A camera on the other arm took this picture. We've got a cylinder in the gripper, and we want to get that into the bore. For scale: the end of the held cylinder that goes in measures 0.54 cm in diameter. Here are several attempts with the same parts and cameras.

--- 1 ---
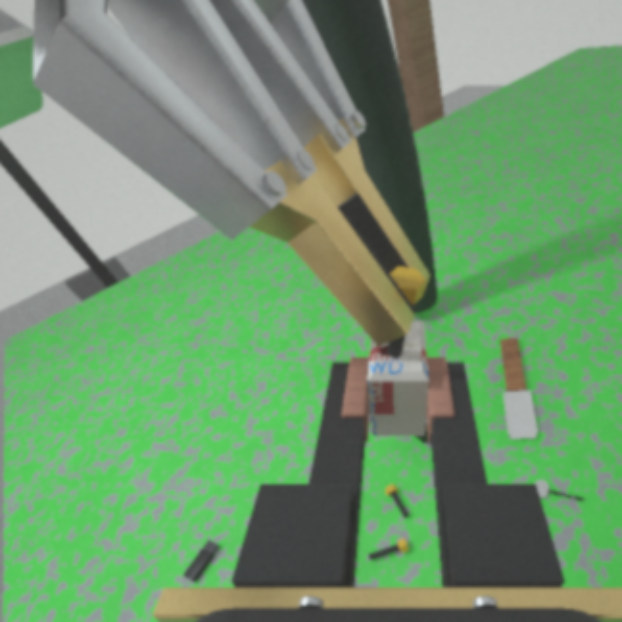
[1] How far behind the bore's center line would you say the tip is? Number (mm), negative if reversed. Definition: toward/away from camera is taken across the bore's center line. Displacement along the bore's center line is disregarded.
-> -2.1

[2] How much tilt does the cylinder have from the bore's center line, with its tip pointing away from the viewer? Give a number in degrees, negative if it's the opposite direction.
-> +4

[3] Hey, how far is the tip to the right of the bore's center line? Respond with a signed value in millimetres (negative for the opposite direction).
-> +2.4
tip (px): (394, 353)

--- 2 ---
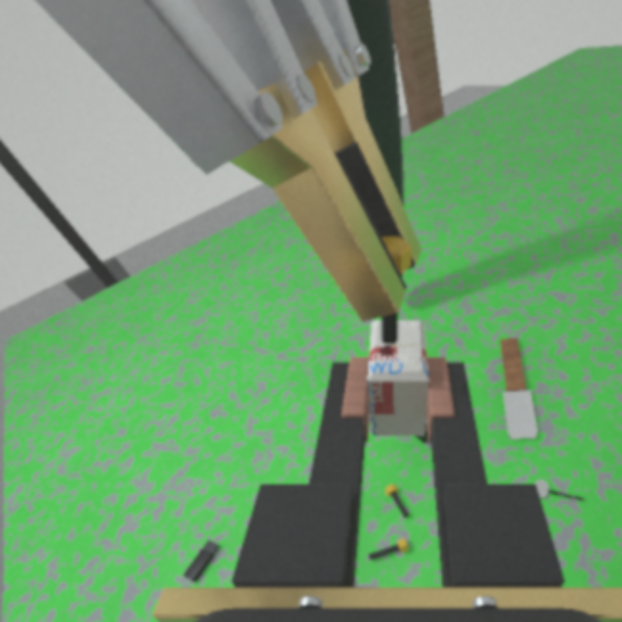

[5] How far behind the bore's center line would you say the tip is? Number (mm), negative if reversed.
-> -8.6

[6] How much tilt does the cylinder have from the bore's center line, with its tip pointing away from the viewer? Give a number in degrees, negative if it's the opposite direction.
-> 0

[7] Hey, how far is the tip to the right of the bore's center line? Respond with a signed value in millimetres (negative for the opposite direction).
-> +0.8
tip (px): (389, 340)

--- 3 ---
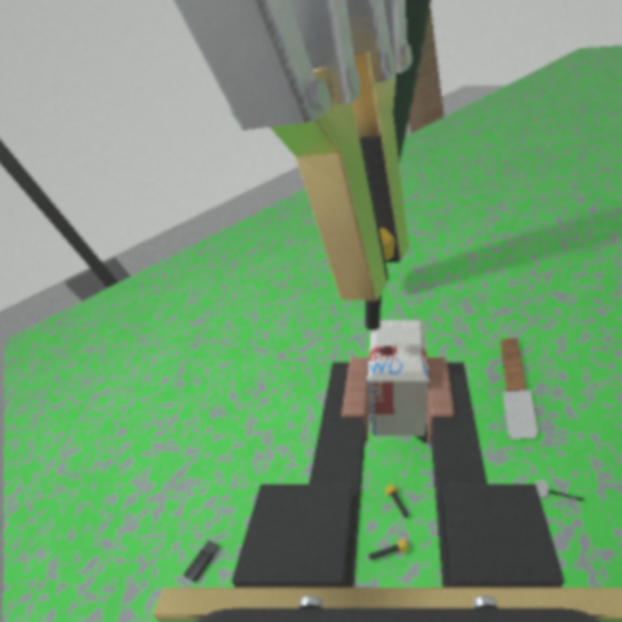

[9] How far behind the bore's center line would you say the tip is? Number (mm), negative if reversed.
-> +1.5

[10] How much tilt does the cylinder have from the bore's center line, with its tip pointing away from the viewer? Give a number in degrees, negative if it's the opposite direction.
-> 0

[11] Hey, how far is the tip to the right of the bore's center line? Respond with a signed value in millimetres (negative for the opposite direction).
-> -4.8
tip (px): (372, 326)

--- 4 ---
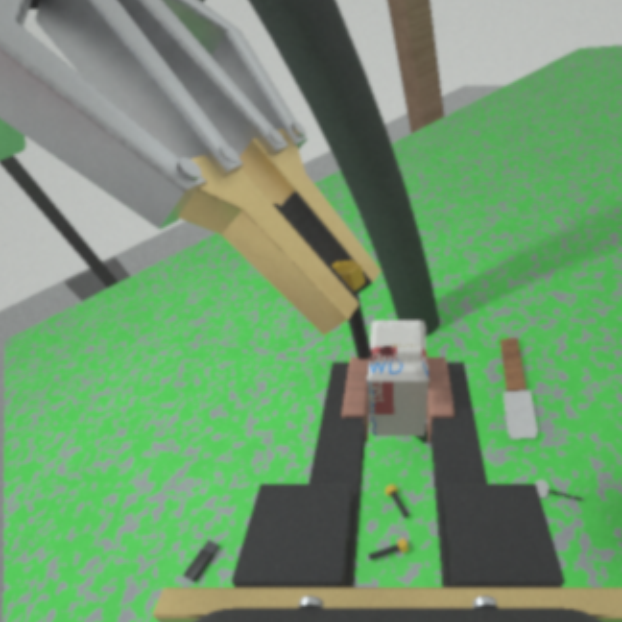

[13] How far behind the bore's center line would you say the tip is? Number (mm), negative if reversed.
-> -3.5

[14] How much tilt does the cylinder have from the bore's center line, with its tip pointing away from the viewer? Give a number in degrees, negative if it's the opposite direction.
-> -9

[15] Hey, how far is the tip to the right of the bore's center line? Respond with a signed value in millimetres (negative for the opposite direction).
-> -8.0
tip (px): (365, 356)

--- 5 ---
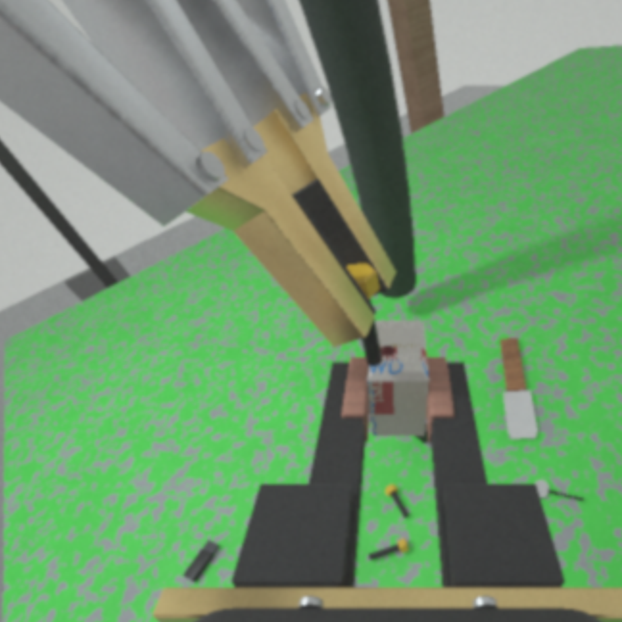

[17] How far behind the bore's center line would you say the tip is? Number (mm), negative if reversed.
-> -10.7

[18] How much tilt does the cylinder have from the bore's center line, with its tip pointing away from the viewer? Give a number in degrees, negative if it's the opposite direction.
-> -2

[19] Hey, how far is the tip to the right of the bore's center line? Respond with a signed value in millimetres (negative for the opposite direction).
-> -4.5
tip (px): (374, 361)

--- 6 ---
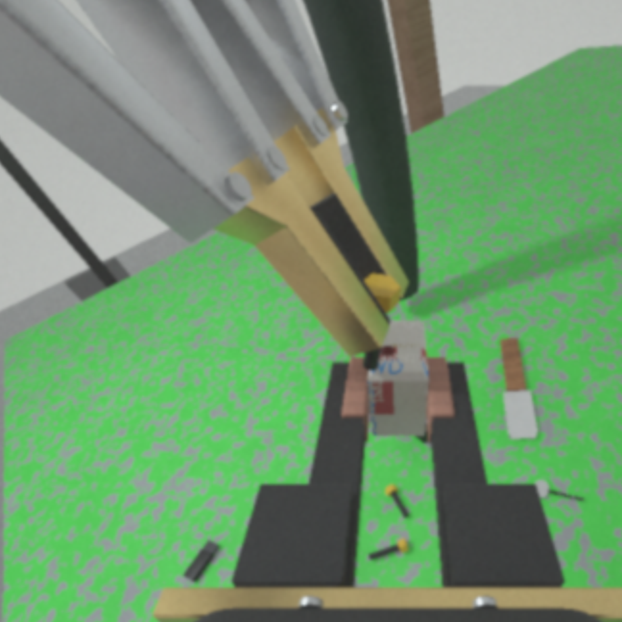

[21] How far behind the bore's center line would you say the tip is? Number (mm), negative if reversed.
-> -9.6

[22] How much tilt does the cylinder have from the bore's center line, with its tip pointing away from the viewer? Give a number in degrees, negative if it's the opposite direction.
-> +2

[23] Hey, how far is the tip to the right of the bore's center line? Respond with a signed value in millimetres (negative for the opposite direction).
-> -6.1
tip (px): (370, 365)

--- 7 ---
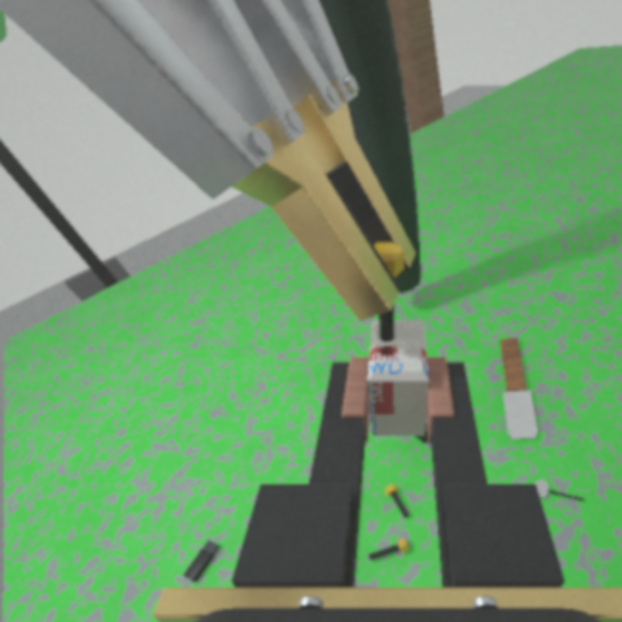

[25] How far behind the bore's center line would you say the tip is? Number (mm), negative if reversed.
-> 0.0

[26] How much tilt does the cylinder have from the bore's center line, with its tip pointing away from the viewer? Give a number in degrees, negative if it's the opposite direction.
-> 0

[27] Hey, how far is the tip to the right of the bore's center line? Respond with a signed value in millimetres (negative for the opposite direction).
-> 0.0
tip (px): (387, 337)

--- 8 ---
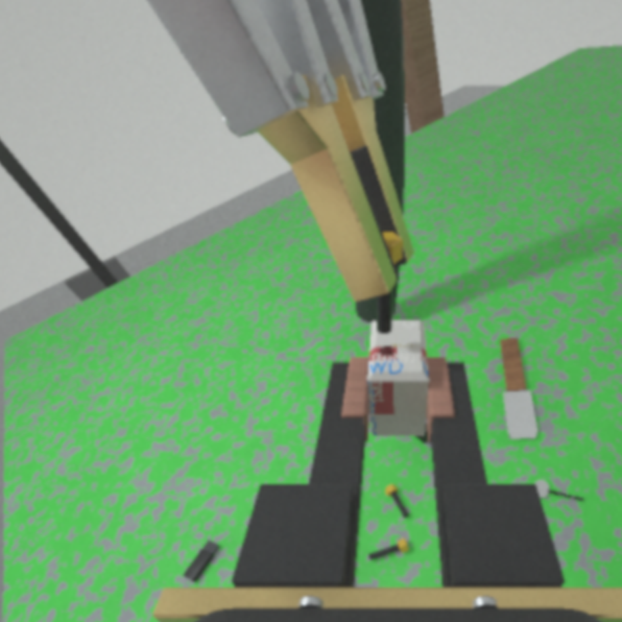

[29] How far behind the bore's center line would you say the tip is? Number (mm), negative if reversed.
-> +2.4

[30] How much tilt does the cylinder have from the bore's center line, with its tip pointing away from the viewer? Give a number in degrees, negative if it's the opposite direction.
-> -4

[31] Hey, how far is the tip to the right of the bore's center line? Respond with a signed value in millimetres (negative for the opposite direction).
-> -0.9
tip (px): (384, 330)
